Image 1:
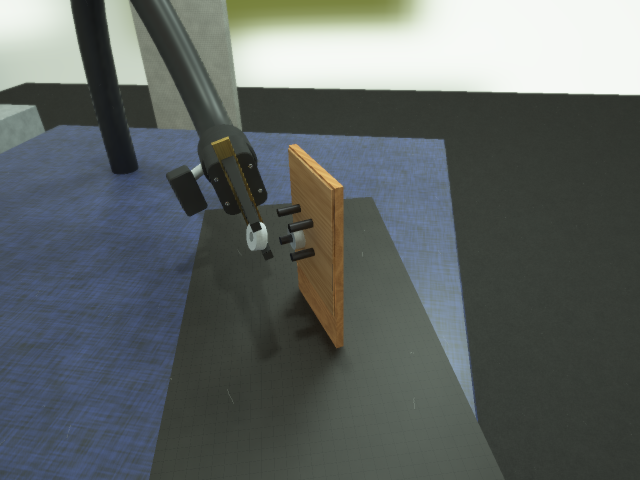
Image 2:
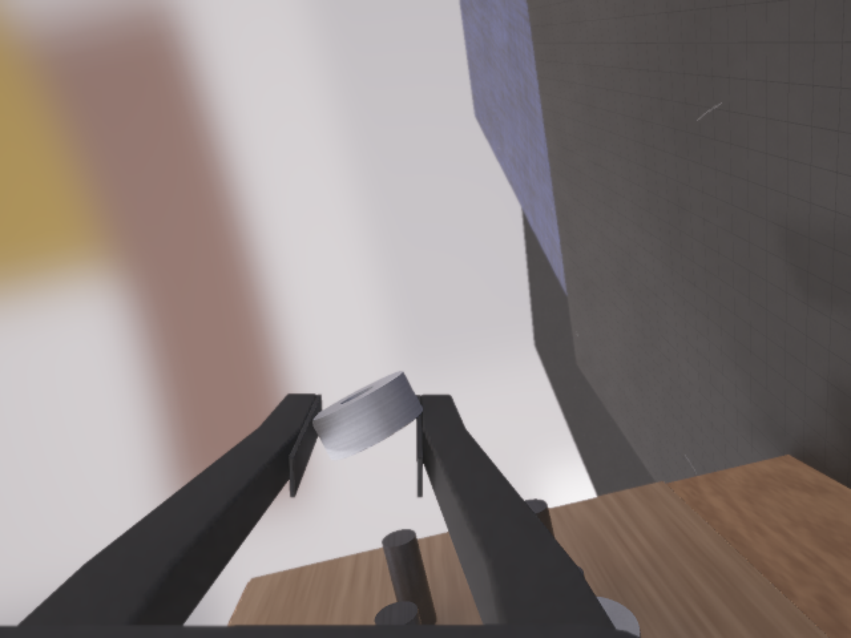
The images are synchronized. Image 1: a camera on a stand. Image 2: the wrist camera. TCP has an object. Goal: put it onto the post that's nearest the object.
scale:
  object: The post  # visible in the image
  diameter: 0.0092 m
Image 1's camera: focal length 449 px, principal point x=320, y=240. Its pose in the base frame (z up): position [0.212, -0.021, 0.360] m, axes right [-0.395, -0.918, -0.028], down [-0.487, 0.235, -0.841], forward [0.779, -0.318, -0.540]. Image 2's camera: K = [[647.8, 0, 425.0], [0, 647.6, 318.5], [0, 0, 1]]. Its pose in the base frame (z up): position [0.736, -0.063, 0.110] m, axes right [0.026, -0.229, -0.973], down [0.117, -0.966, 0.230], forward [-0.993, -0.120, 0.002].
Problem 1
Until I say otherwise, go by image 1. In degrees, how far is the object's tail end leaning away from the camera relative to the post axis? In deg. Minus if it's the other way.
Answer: -12
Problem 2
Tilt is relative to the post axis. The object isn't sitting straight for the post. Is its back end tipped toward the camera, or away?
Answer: Toward
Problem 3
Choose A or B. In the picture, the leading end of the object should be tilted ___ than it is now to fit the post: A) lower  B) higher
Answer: B
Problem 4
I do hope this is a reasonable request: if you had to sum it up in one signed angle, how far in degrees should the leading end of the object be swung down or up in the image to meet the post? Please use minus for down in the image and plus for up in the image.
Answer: +9°
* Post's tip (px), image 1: x=289, y=228
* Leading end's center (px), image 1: x=262, y=236
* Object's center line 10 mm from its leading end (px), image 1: x=252, y=236
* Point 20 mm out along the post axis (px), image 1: x=270, y=233
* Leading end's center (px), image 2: x=377, y=434
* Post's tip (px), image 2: x=398, y=537
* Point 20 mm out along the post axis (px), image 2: x=380, y=465
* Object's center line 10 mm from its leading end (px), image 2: x=359, y=399
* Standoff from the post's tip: 28 mm
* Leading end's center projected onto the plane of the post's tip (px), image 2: x=403, y=536
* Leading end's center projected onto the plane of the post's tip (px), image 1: x=289, y=229
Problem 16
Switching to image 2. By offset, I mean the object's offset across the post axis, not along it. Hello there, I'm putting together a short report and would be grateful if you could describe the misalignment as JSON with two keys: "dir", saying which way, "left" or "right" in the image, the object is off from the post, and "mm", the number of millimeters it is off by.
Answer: {"dir": "right", "mm": 1}
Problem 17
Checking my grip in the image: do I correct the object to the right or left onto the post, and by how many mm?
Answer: Left, 1 mm
